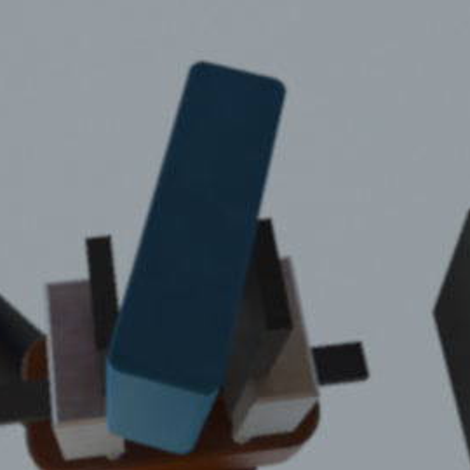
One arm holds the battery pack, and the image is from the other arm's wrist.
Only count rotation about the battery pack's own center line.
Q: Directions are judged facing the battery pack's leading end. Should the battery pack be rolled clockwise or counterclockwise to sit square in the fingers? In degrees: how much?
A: 22° counterclockwise
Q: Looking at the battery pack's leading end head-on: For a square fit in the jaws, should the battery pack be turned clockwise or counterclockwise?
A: Counterclockwise
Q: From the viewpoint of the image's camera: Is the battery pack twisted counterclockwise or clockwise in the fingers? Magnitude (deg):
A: 22° clockwise
